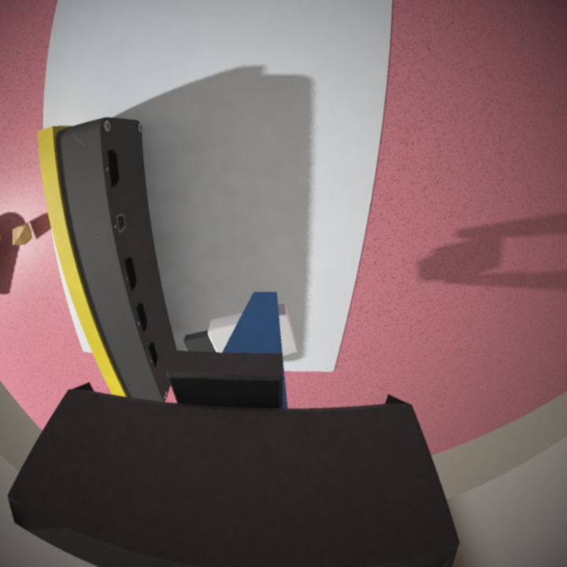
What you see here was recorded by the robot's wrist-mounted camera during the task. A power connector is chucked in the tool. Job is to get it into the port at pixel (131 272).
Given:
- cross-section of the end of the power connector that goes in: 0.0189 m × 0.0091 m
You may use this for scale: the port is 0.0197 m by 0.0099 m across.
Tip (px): (191, 349)
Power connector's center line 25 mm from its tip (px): (235, 340)
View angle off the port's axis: 63°
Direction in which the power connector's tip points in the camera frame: [-0.97, 0.24, 0.05]
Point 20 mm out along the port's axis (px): (160, 271)
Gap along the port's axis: 41.1 mm
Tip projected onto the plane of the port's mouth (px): (124, 347)
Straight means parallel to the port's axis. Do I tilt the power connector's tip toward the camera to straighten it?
Yes.
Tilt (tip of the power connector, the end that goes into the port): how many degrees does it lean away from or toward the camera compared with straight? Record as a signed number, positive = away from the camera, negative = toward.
7°
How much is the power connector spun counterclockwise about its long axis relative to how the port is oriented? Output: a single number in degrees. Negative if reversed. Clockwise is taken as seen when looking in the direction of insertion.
0
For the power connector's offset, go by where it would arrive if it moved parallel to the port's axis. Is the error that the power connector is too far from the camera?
No
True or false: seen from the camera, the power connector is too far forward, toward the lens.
True
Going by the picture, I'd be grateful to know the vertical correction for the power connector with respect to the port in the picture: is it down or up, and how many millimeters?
Up, 43.6 mm
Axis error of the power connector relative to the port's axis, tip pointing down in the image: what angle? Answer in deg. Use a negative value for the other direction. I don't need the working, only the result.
12
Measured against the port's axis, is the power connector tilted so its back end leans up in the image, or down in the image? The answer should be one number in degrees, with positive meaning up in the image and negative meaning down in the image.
12
